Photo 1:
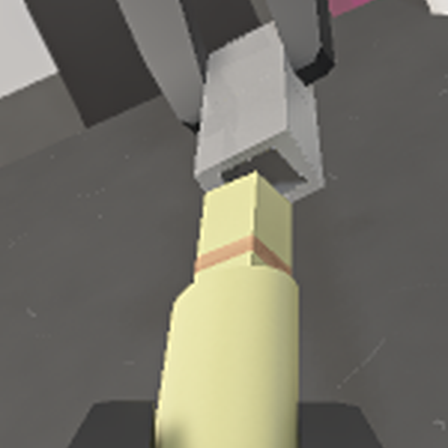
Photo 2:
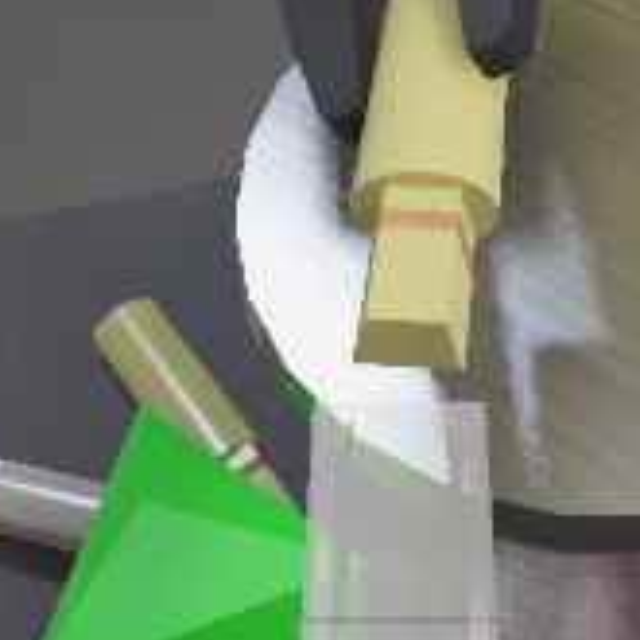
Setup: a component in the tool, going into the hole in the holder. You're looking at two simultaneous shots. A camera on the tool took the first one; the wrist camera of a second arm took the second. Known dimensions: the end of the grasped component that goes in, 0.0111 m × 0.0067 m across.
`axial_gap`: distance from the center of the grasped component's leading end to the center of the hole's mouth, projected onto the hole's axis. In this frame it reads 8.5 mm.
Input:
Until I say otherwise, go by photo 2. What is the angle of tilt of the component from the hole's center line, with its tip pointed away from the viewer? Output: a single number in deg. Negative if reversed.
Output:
-5
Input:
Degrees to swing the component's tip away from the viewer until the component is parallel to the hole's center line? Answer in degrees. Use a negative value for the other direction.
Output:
5
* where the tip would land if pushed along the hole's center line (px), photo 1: [244, 167]
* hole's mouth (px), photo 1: [259, 181]
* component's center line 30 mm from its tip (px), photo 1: [229, 372]
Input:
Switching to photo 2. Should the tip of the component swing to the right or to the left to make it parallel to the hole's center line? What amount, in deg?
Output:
right, 5 degrees
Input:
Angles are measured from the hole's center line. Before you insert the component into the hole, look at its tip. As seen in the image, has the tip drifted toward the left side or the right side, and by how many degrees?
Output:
The left side, 5 degrees
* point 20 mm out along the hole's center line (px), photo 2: [399, 275]
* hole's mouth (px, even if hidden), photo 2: [399, 437]
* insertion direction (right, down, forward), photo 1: [0.05, -0.31, 0.95]
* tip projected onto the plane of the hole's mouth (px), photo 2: [407, 418]
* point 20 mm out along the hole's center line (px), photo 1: [258, 262]
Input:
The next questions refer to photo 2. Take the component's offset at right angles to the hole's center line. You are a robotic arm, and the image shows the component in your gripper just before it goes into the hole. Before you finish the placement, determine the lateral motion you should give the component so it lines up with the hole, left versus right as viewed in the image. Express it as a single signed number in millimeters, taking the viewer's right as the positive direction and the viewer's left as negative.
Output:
-0.7 mm
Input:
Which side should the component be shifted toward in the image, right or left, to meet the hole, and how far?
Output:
Left, 0.7 mm
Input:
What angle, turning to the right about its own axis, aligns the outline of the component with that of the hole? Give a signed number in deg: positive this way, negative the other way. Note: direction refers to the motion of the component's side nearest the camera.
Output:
1
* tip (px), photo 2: [407, 344]
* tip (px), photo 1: [243, 199]
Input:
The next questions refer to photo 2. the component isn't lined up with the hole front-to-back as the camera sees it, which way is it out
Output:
forward, toward the camera
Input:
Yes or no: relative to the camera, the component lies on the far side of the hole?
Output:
No
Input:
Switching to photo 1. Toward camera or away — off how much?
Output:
2.1 mm toward the camera.
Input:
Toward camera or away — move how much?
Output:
2.1 mm away from the camera.
